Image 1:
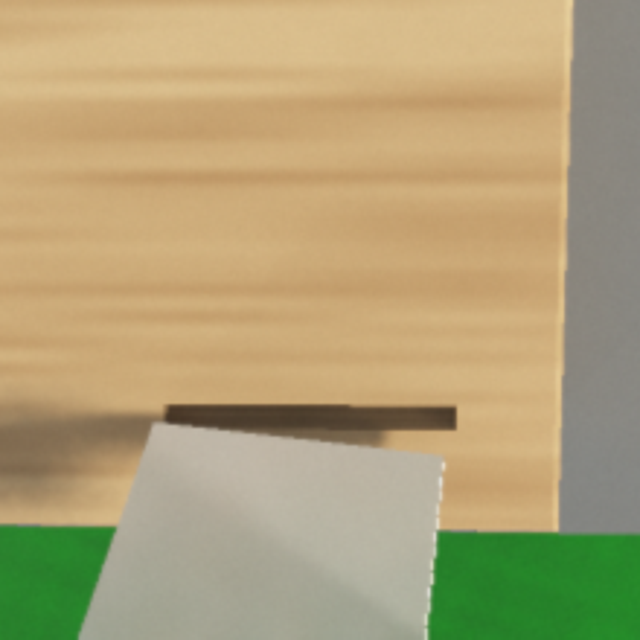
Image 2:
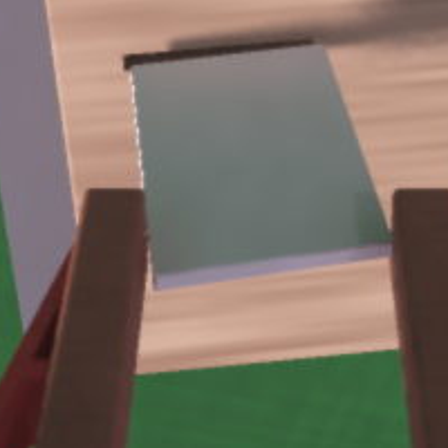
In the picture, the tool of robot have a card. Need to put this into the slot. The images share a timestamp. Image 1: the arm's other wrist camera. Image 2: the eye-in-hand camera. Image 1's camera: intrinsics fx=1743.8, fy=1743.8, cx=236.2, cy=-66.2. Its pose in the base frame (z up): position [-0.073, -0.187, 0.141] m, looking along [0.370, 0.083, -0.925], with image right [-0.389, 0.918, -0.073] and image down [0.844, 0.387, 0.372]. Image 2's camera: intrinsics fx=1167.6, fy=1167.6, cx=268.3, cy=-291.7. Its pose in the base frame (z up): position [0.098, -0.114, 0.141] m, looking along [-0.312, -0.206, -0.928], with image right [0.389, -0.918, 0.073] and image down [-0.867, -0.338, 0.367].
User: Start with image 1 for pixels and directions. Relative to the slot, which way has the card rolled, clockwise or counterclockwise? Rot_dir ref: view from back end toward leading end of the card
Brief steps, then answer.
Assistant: Across its leading end, its midline runs from (154, 431) to (443, 464)
Matched to the slot, that would run from (154, 436) to (443, 459)
So it's rolled about 3° clockwise
=> Clockwise
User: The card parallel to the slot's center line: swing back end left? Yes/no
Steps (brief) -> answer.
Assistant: Leading end at (297, 447)
20 mm back along its center line: (256, 625)
If it were straight, that would be at (285, 627)
The difference has a component of 29.0 px left
At about 13.94 px/mm, that's 29.0 / 13.94 = 2.1 mm
Its back end leans asin(2.1 / 20) = 6° that way, so its leading end points right
=> No
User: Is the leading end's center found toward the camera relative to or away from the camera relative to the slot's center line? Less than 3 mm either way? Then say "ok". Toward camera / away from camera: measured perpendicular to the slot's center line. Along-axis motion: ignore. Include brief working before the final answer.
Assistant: Image 1: leading end at (297, 447), slot at (309, 417)
Image 2: leading end at (228, 60), slot at (220, 54)
Let g be the gap along the axis, d the offset away from image 1's camera, and s the offset to the right in image 1
s ≈ -0.9 mm
In image 1 it looks 2.5 mm out along the axis: 0.61 g + 0.79 d = 2.5
In image 2 it looks 0.8 mm out along the axis: 0.62 g - 0.79 d - 0.05 s = 0.8
Solving: g = 2.6 mm, d = 1.1 mm
=> ok
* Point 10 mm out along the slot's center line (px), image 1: (305, 497)
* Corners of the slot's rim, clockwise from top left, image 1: (163, 403), (456, 405), (456, 430), (165, 428)
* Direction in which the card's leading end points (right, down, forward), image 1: [0.18, -0.37, 0.91]
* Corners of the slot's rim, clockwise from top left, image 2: (122, 54), (316, 38), (317, 54), (123, 71)
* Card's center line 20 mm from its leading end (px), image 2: (255, 178)
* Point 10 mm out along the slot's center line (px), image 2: (223, 109)
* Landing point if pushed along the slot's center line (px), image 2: (227, 47)
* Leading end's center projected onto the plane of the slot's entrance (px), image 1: (298, 427)
